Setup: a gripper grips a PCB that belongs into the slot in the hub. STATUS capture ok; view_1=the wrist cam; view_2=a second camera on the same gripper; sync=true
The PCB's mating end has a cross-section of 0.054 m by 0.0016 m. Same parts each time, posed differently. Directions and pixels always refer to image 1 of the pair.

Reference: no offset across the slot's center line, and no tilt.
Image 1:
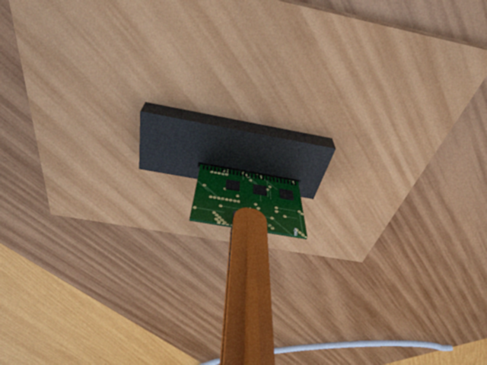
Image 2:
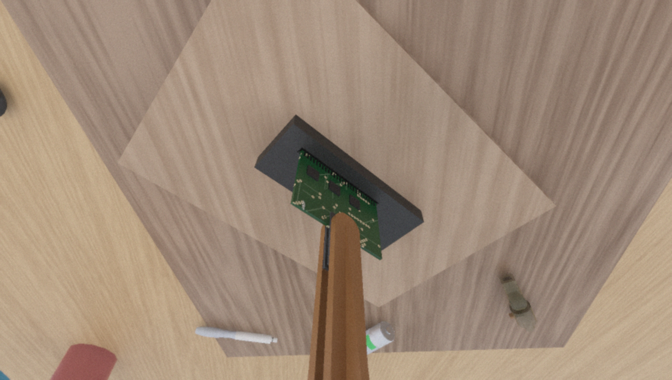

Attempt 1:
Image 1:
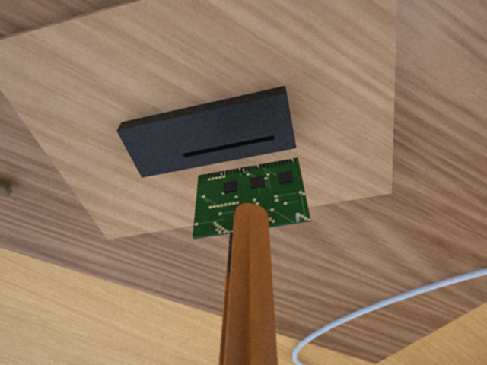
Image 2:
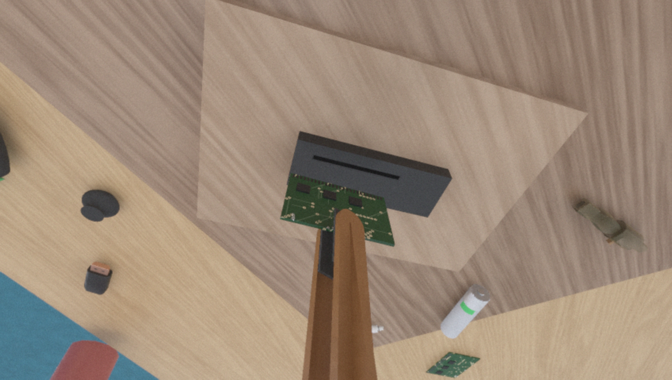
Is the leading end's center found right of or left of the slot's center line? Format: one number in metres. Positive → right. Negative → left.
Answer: +0.0117
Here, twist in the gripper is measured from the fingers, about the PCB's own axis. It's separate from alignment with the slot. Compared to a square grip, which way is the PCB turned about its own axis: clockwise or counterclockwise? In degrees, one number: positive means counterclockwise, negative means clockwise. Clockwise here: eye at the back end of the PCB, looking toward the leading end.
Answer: +24
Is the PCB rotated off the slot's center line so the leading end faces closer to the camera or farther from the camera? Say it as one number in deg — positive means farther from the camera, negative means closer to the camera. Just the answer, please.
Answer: -7

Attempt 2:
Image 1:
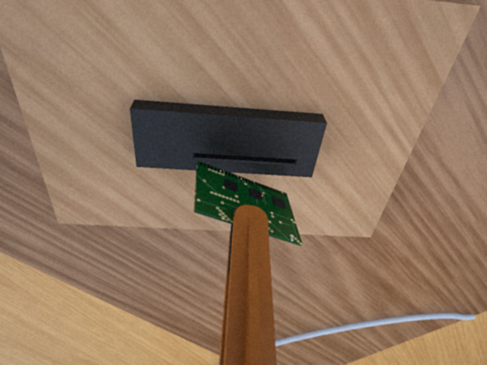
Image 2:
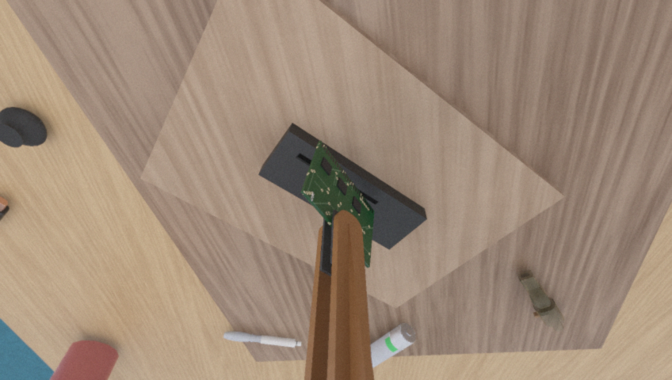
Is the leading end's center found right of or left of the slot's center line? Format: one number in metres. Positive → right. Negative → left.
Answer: -0.0016
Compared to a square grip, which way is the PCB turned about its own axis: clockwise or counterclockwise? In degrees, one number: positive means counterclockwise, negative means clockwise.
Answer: -15
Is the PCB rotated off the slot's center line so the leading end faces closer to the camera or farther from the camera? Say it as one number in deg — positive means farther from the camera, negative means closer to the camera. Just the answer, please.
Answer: +4

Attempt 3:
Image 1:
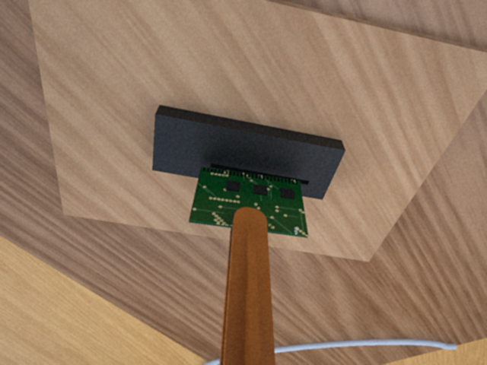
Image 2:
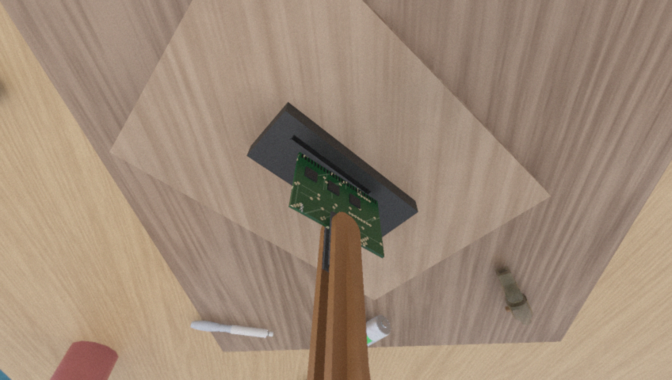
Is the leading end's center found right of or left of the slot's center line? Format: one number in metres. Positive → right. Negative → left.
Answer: -0.0055
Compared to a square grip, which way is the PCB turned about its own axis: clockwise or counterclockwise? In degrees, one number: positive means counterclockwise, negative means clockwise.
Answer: +3
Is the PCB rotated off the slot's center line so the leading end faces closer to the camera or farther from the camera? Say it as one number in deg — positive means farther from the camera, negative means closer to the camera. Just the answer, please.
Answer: +1
